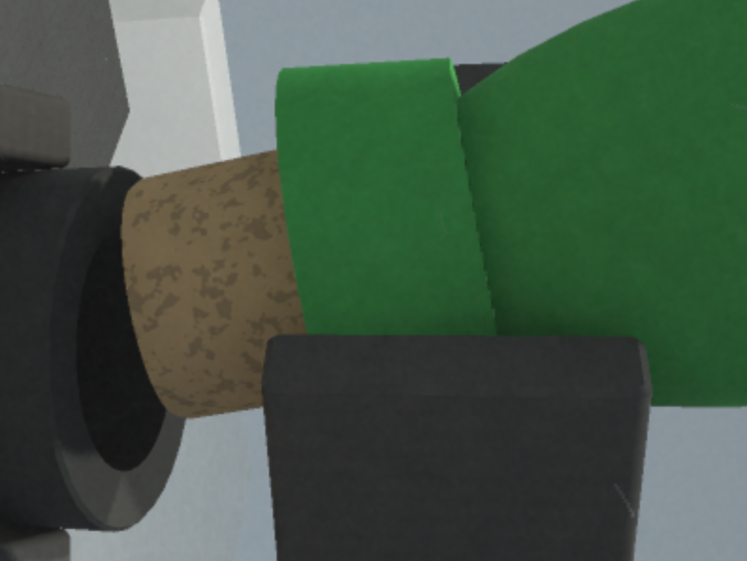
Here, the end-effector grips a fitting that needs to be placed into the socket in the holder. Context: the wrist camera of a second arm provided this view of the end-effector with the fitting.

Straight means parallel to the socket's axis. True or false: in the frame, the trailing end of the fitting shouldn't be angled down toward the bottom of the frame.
False

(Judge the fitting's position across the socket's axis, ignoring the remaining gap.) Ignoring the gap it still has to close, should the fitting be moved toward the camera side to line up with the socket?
No

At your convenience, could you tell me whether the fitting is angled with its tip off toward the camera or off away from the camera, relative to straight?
Toward

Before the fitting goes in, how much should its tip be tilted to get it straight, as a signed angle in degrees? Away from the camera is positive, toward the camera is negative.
+8°

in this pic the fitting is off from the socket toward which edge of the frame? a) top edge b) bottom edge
a

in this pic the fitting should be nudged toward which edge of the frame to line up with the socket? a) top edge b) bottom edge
b
